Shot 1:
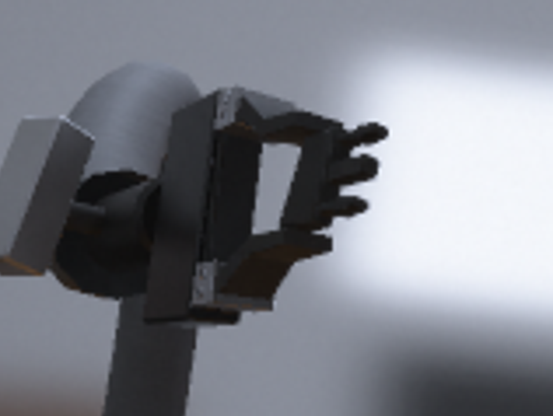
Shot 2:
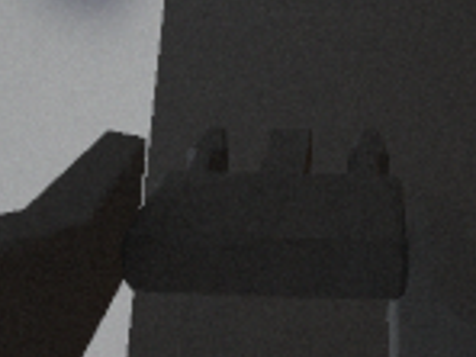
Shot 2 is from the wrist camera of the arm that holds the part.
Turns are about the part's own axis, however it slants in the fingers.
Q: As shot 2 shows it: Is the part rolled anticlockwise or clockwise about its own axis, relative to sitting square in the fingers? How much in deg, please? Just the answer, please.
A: Anticlockwise, 11.3°

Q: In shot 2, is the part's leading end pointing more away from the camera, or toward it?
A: Away
